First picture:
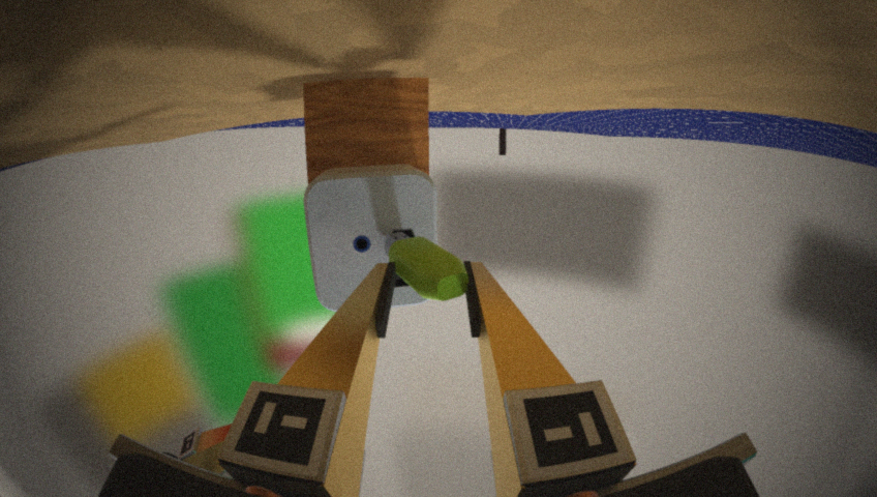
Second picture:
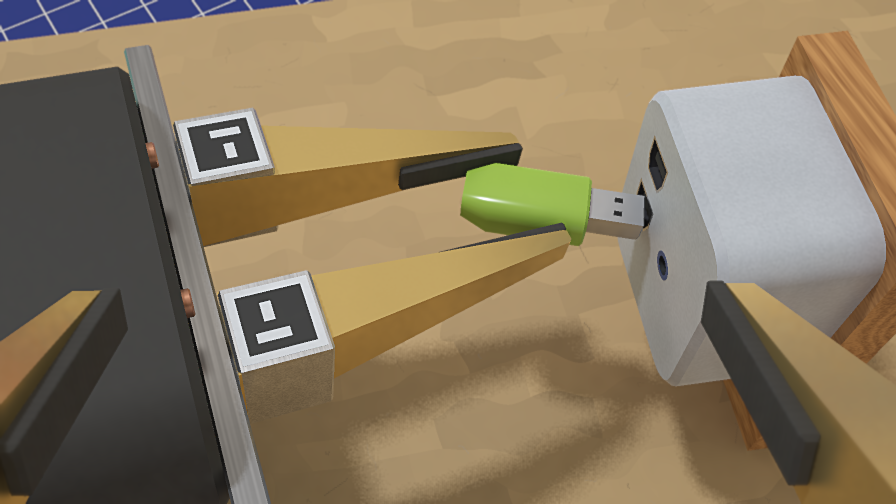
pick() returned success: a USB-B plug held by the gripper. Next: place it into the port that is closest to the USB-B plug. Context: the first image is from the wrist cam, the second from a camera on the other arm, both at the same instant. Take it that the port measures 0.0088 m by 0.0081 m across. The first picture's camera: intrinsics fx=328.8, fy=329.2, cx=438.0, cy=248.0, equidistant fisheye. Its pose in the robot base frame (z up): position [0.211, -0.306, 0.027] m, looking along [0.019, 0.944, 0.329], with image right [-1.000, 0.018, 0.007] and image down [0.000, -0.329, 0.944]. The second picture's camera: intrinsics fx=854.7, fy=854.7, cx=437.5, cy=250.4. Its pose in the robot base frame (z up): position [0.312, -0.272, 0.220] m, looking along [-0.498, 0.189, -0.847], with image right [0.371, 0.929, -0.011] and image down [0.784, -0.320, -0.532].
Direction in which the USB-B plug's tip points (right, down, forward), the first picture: [-0.51, -0.32, 0.80]
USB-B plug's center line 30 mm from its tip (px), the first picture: (435, 273)
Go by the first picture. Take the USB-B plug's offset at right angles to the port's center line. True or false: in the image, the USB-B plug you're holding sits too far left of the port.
True
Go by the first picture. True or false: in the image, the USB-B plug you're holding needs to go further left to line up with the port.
False
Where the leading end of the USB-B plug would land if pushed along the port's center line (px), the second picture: (647, 219)
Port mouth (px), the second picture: (643, 207)
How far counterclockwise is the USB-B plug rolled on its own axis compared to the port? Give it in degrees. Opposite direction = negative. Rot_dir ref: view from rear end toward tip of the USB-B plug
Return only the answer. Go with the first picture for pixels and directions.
0
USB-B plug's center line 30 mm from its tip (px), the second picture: (505, 199)
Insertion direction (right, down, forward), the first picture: [-0.22, -0.32, 0.92]
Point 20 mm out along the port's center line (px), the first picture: (410, 259)
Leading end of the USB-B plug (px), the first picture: (394, 242)
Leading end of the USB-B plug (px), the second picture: (640, 220)
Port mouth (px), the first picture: (402, 240)
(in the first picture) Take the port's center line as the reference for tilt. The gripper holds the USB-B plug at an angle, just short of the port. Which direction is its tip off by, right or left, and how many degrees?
Left, 16 degrees
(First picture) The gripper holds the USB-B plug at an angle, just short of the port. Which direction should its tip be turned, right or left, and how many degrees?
Right, 16 degrees
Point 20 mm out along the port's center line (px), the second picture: (554, 218)
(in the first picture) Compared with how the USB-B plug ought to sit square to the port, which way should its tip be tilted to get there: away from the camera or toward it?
Away from the camera
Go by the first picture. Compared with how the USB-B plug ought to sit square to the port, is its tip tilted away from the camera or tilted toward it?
Toward it
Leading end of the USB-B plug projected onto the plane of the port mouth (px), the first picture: (394, 241)
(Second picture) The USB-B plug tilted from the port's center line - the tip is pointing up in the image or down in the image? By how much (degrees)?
Down, 16°
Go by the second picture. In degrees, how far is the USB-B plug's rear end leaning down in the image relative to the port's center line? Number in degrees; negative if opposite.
-16
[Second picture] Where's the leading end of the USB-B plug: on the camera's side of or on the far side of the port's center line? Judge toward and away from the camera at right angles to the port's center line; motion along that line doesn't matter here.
Camera's side
